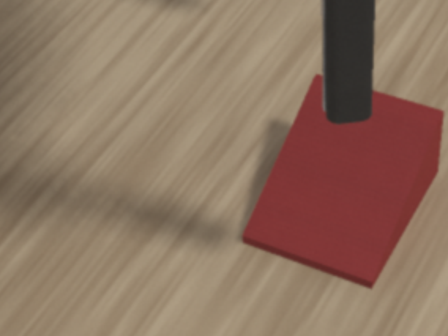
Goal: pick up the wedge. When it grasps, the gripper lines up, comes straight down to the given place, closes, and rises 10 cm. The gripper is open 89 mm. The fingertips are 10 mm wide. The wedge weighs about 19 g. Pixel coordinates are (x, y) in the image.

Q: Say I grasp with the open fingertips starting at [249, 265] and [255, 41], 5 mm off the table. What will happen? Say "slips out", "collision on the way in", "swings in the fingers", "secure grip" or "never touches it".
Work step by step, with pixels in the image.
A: Way in: clear.
The fingers overlap it by 5 mm from their tips.
They meet a corner or a slope.
That's too steep for friction to hold.
Answer: slips out
